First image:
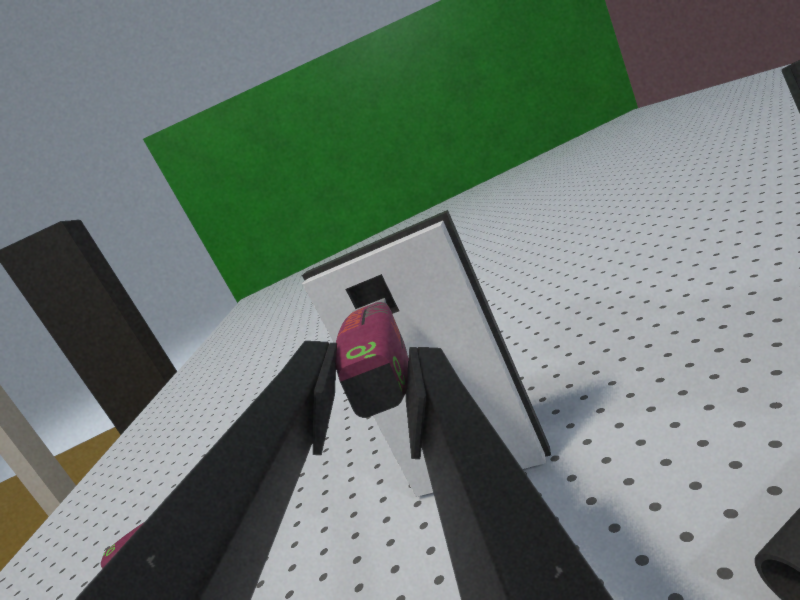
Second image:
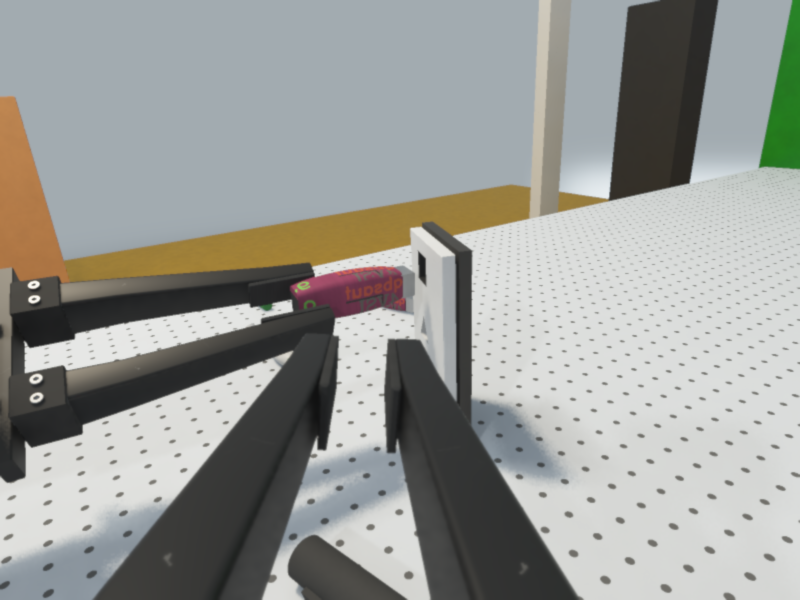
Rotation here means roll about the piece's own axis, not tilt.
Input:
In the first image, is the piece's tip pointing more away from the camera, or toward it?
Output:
Away
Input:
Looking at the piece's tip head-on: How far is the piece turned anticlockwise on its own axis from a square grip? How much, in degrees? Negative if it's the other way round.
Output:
-26
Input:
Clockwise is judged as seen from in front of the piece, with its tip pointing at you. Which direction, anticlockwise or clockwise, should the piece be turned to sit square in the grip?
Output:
Anticlockwise
